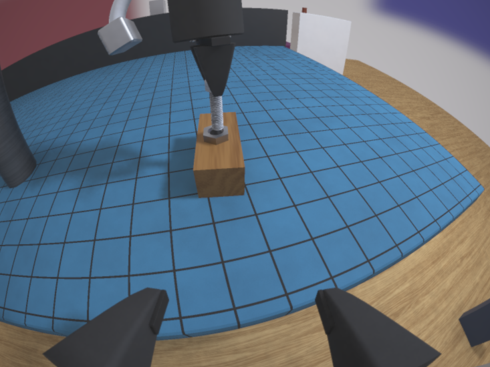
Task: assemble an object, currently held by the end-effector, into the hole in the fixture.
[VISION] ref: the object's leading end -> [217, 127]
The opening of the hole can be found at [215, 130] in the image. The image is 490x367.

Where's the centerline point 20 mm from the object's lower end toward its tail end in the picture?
[216, 109]
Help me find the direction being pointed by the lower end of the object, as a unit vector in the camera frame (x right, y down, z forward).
[0.00, 0.76, 0.65]
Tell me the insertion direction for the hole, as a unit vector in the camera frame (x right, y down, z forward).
[0.00, 0.75, 0.66]
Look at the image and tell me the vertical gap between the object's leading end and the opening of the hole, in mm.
2.8
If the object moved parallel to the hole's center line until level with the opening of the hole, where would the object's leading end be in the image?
[217, 130]
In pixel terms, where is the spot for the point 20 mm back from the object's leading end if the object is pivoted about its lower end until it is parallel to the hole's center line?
[216, 109]
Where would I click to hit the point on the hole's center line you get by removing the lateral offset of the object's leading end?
[215, 128]
